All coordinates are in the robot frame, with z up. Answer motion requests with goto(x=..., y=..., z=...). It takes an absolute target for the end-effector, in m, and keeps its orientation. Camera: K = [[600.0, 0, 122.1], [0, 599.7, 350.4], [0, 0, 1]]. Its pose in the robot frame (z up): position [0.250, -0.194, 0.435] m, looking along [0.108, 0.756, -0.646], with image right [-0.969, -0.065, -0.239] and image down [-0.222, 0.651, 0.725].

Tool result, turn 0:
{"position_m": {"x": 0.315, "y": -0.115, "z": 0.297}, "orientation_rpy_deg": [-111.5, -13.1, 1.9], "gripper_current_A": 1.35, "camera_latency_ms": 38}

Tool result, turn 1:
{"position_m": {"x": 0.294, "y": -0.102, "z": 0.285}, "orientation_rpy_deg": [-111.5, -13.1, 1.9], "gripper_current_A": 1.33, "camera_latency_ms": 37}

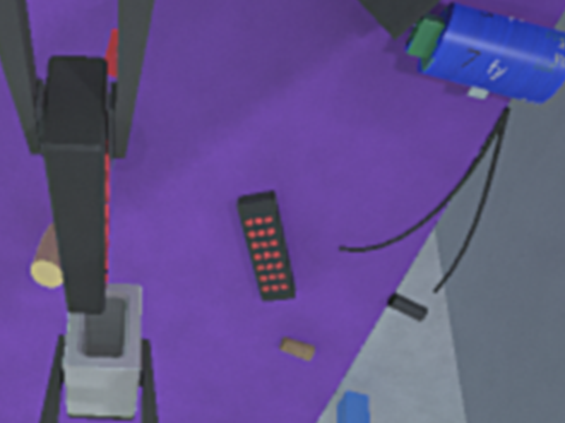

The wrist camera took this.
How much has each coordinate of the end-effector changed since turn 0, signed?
{"x": -0.021, "y": 0.013, "z": -0.012}

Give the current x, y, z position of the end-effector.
{"x": 0.294, "y": -0.102, "z": 0.285}
